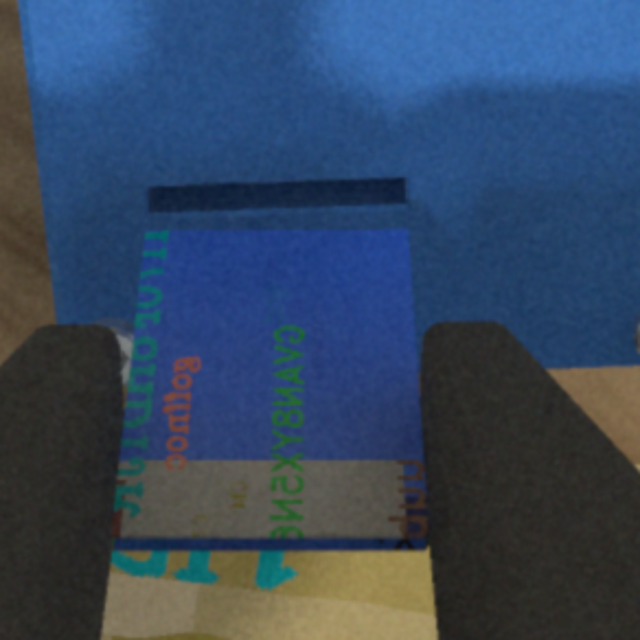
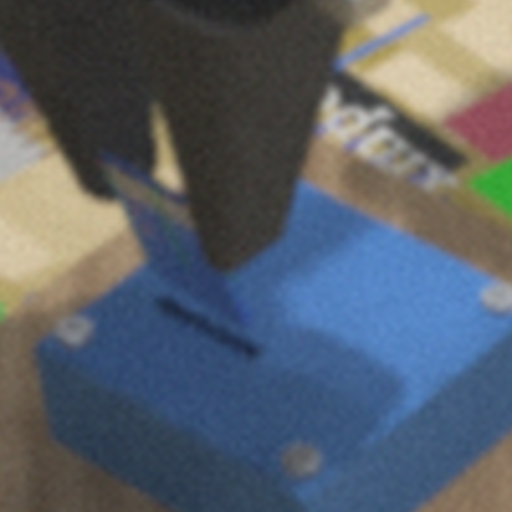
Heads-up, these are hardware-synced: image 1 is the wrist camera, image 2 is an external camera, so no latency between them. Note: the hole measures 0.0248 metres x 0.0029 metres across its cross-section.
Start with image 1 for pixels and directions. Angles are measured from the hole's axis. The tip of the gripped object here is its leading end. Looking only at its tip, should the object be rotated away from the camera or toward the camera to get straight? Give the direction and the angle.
Away from the camera, 14°
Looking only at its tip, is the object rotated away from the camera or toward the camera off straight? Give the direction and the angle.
Toward the camera, 14°
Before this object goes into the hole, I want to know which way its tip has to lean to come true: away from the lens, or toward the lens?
Away from the lens
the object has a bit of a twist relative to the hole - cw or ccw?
cw
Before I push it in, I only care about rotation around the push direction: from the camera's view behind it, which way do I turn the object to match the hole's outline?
Counterclockwise
